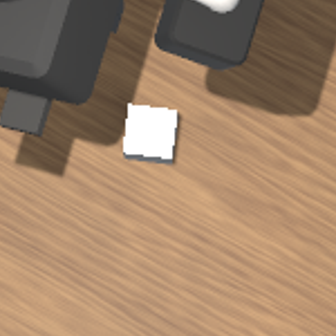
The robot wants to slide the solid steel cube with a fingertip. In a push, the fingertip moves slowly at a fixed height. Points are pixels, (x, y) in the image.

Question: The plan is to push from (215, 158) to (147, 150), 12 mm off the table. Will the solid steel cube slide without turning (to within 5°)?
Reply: No

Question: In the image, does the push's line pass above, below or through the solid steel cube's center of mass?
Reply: Below it

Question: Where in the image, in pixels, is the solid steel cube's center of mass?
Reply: (150, 135)

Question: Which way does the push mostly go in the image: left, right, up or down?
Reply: left
